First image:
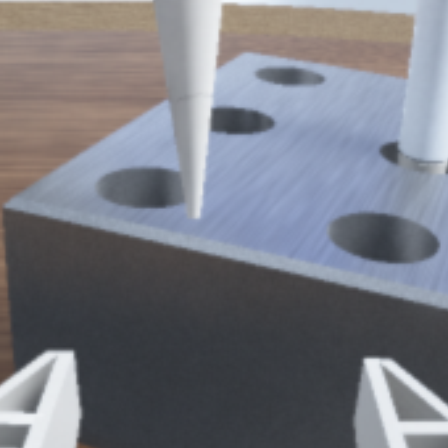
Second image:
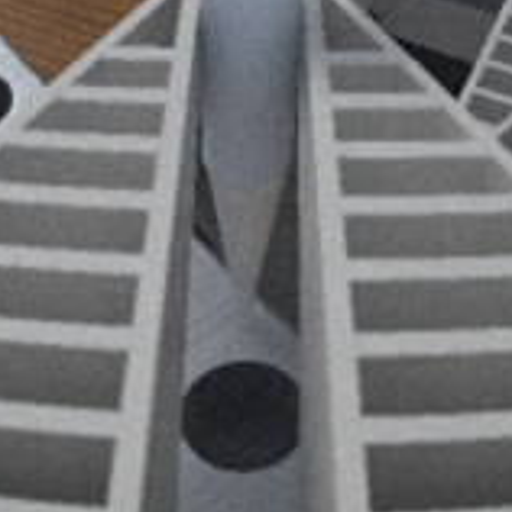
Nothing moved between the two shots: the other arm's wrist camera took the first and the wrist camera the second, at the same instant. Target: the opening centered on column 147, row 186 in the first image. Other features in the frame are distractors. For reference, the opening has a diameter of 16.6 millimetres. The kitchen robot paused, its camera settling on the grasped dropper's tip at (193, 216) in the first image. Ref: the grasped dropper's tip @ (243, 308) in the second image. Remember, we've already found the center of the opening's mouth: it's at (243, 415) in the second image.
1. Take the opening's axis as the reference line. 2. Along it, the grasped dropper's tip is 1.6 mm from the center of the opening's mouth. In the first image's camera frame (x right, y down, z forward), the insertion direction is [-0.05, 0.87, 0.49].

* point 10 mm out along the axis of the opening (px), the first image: (149, 126)
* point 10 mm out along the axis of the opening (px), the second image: (239, 381)
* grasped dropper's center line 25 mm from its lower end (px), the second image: (246, 199)
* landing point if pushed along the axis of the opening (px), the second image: (244, 314)
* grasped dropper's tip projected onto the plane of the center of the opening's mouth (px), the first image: (193, 226)

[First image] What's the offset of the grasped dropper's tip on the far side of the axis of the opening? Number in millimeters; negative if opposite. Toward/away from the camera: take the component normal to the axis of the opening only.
-14.0

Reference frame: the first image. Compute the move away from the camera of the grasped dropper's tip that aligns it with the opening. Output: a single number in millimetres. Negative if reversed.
14.0

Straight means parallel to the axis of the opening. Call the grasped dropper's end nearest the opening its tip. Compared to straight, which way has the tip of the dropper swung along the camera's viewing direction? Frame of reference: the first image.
Away from the camera

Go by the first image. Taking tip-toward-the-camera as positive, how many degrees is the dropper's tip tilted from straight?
-1.6 degrees

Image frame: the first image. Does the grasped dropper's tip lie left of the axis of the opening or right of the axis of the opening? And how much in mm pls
7.0 mm right
